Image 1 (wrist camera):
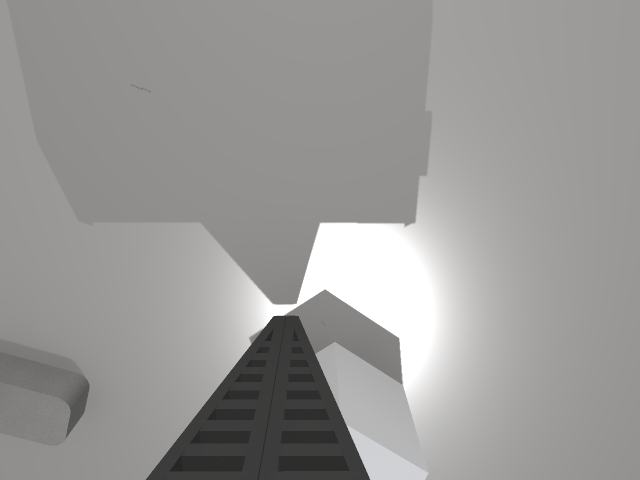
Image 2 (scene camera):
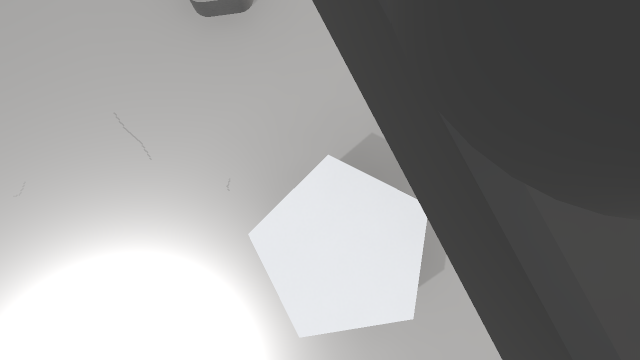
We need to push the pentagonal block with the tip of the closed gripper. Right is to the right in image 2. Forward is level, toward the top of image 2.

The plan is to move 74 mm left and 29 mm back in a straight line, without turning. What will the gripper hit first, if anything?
The pentagonal block
